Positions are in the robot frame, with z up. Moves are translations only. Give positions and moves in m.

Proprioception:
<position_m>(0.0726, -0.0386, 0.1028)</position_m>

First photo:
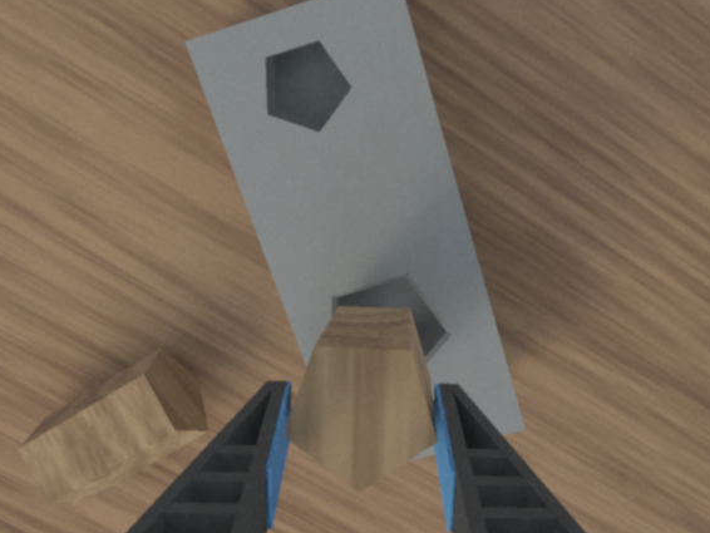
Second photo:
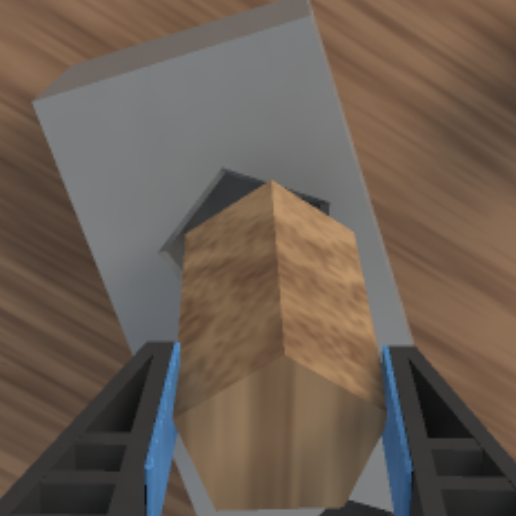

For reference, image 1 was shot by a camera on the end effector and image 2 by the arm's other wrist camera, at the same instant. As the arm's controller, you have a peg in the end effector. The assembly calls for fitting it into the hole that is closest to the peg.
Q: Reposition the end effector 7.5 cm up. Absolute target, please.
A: (0.0726, -0.0386, 0.1778)
